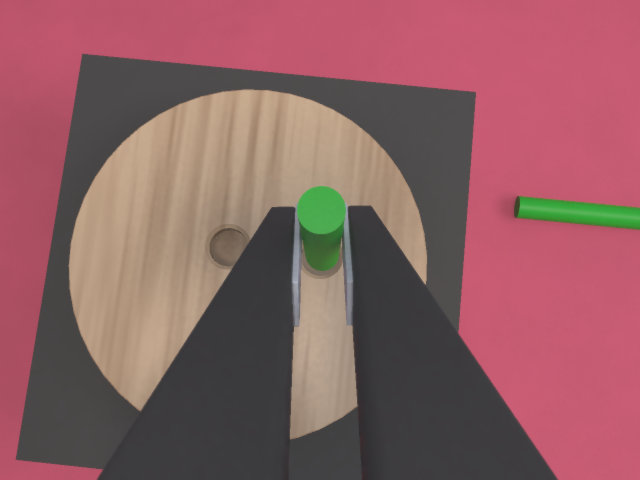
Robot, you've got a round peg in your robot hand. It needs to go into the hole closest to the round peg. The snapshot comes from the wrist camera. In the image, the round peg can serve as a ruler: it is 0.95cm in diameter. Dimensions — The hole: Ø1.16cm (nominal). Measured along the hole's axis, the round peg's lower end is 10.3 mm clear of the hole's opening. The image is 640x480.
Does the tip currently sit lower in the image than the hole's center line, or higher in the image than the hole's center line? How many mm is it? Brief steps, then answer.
Tip at x=322, y=254, hole at x=320, y=256
Gap along the axis ≈ 10.3 mm
Pushed straight in, it lands at x=322, y=258
Its miss has a component of 2.9 px toward the bottom of the picture
Scale that way ≈ 3.33 px/mm
Offset = 2.9 / 3.33 = 0.9 mm
=> 0.9 mm lower

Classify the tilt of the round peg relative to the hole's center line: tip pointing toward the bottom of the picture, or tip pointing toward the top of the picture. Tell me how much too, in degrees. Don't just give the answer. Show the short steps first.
Tip at x=322, y=254
50 mm back along its center line: x=321, y=222
If it were straight, that would be at x=321, y=222
The difference has a component of 0.1 px toward the bottom of the picture
At about 4.62 px/mm, that's 0.1 / 4.62 = 0.0 mm
Its back end leans asin(0.0 / 50) = 0° that way
=> 0°
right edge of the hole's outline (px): x=339, y=256
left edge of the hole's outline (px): x=300, y=256
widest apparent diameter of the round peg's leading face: 33 px
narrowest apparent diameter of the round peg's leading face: 33 px
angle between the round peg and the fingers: 41°
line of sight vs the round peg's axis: 8°
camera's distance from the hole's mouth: 21.0 cm
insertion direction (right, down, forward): [0.00, 0.15, 0.99]
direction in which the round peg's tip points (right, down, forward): [0.01, 0.15, 0.99]
